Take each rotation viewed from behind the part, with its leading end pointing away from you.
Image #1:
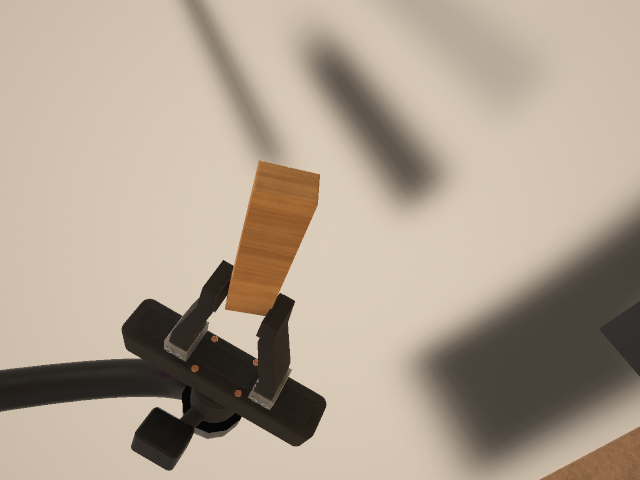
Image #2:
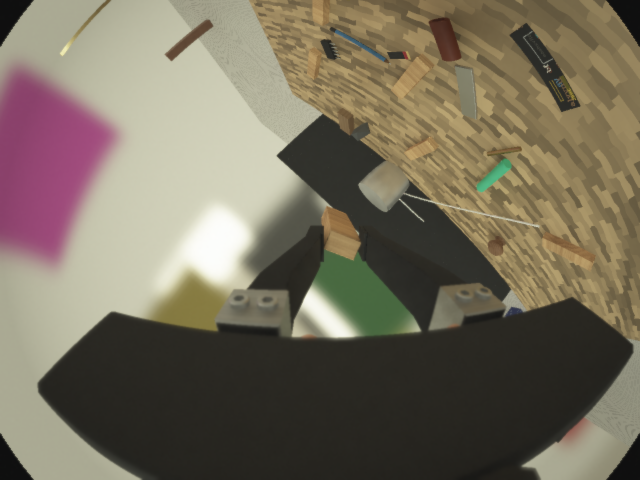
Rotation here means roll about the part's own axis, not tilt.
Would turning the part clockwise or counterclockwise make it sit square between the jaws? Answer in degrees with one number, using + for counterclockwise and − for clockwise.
22
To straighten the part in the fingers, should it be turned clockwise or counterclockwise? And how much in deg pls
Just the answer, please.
Counterclockwise, 22°
